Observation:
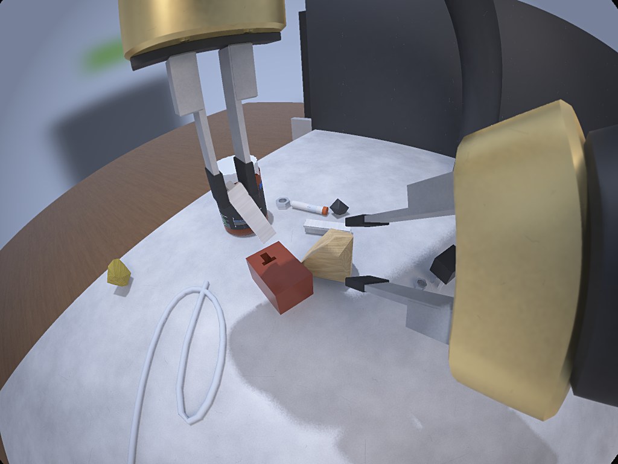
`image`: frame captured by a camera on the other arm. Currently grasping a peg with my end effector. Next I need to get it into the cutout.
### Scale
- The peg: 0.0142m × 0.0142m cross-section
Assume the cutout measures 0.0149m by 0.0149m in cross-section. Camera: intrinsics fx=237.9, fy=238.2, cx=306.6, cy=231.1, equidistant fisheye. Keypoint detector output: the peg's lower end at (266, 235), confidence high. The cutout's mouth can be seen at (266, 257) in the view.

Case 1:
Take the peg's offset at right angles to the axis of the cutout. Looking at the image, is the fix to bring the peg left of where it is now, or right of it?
The fix is to bring it left.

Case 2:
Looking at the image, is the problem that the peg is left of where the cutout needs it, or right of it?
It's right of it.

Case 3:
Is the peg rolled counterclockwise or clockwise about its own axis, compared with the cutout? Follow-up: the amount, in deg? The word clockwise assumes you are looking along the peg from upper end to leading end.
0.0°

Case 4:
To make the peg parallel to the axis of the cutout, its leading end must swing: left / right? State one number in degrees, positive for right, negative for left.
-18.7

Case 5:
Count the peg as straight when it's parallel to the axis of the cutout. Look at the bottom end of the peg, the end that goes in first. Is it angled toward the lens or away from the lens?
away

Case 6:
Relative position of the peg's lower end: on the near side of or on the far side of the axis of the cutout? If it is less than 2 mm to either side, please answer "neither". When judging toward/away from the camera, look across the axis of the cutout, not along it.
near side
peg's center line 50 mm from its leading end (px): (236, 195)
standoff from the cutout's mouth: 37.4 mm
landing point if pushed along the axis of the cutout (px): (272, 264)
